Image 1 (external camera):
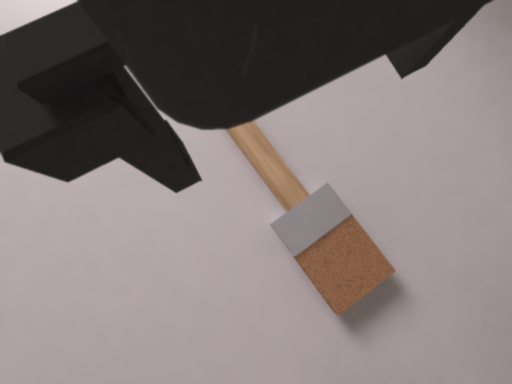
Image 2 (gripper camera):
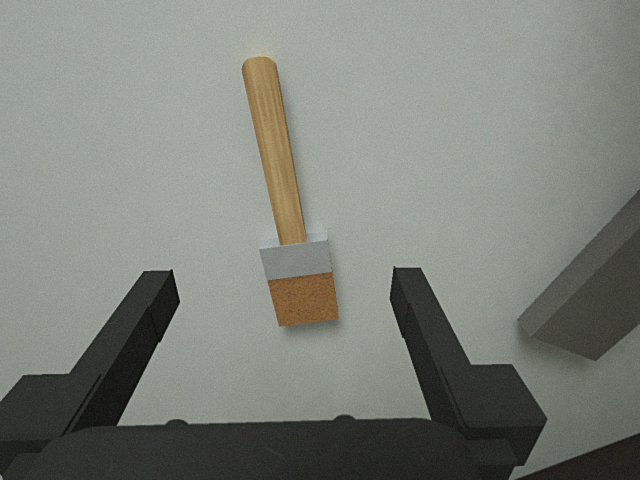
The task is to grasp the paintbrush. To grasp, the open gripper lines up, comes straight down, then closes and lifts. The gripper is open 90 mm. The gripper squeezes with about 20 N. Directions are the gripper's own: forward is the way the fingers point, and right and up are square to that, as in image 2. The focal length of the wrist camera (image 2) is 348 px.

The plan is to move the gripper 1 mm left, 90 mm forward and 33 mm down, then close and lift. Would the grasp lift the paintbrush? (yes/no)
yes
